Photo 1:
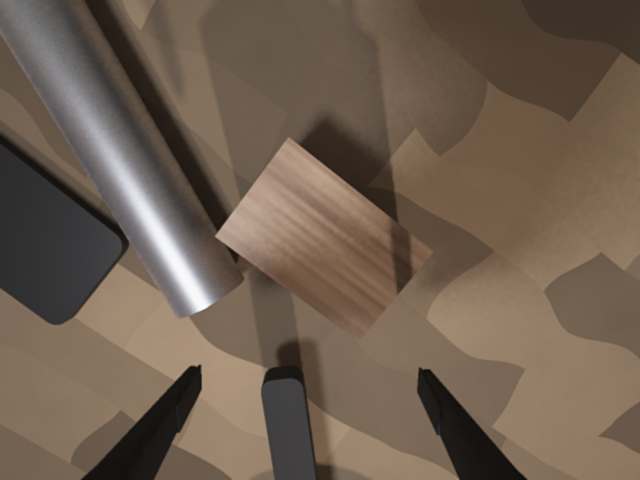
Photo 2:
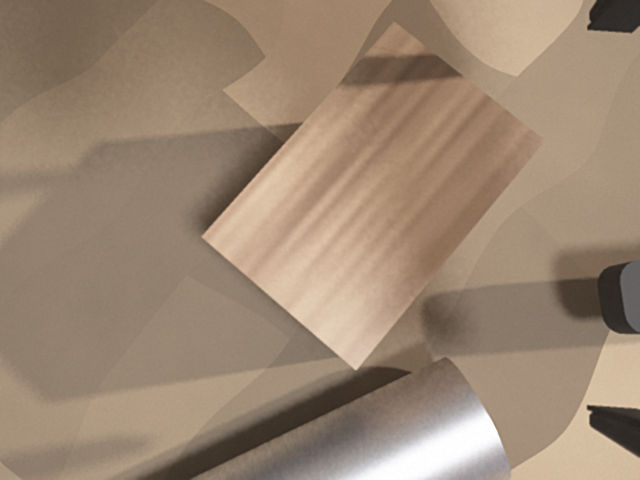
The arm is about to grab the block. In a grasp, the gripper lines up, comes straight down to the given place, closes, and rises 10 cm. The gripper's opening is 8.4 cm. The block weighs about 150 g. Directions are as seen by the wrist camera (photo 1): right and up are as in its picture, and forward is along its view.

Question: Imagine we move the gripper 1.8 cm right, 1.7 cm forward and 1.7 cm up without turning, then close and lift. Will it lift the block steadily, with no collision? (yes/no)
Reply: no

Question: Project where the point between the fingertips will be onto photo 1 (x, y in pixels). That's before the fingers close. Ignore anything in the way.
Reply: (353, 325)

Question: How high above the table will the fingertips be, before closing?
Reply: 6.2 cm

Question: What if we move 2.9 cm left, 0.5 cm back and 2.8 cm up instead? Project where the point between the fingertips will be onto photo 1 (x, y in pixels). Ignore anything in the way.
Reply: (233, 308)

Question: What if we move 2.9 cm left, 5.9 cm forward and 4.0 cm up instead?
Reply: (259, 264)
